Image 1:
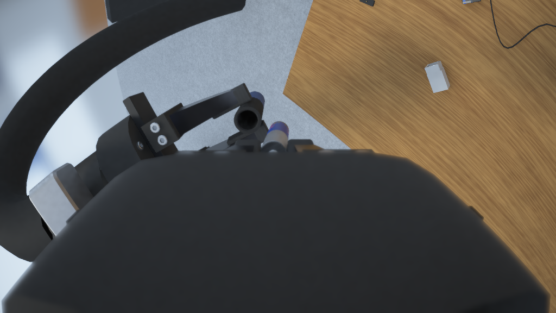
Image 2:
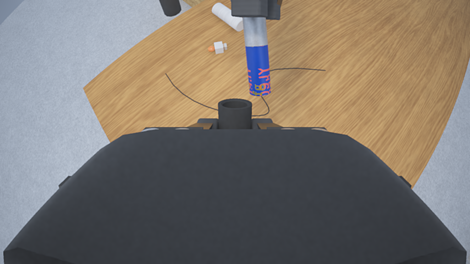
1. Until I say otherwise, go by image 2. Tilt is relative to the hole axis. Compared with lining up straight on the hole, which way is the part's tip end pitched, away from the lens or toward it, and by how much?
Away from the lens, 2°

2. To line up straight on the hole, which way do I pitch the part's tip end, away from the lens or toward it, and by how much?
Toward the lens, 2°

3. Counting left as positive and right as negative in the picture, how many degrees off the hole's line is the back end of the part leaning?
6°

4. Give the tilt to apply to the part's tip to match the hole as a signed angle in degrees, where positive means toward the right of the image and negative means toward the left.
-6°

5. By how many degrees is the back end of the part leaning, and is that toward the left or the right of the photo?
6°, toward the left.

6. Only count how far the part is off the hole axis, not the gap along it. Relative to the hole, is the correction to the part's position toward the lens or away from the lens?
Toward the lens

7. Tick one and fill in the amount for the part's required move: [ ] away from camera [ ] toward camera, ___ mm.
Toward camera, 13.6 mm

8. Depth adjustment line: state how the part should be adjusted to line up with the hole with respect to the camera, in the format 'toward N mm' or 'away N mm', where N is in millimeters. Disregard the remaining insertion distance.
toward 13.6 mm

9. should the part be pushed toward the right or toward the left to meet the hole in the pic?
toward the left

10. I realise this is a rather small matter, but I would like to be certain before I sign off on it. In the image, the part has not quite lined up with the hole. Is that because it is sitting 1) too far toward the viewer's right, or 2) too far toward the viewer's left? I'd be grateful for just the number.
1

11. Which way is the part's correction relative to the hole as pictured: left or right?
Left
